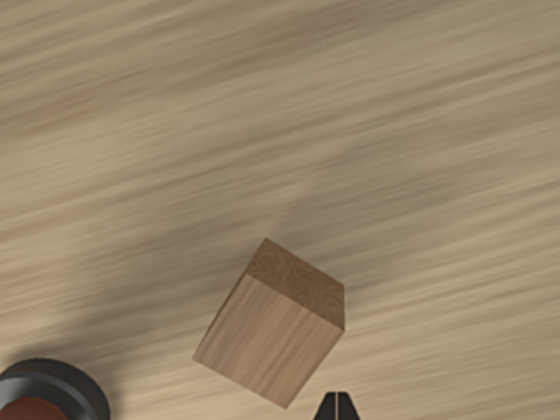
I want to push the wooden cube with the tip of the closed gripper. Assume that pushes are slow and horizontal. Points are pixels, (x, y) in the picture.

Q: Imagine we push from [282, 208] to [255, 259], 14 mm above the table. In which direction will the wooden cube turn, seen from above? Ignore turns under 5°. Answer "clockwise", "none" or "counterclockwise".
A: counterclockwise
